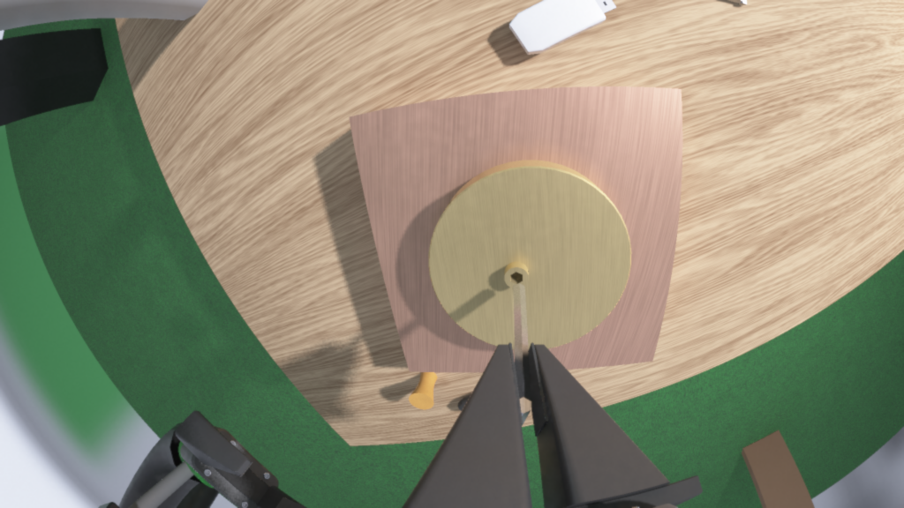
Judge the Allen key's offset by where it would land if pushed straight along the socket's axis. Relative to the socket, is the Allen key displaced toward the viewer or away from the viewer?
Away from the viewer

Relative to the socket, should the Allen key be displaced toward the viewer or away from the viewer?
Toward the viewer

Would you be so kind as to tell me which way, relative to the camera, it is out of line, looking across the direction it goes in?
Away from the camera

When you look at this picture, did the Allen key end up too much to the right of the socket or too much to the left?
right

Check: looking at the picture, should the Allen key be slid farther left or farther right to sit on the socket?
Farther left

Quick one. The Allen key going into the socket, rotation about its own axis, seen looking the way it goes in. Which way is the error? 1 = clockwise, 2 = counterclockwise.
1

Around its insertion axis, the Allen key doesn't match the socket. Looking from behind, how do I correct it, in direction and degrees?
Counter-clockwise by 11°

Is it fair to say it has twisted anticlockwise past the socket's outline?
No

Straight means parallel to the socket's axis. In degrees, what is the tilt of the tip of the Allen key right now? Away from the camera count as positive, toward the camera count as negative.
-15°

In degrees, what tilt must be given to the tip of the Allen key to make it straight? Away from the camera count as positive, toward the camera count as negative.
+15°
